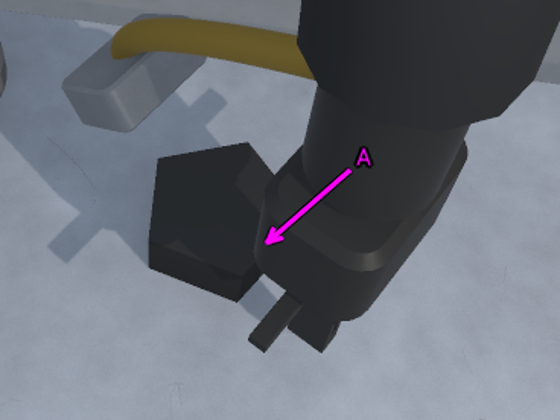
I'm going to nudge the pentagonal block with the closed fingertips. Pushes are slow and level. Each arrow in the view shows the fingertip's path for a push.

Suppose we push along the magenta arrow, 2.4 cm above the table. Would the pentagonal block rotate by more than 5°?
Yes
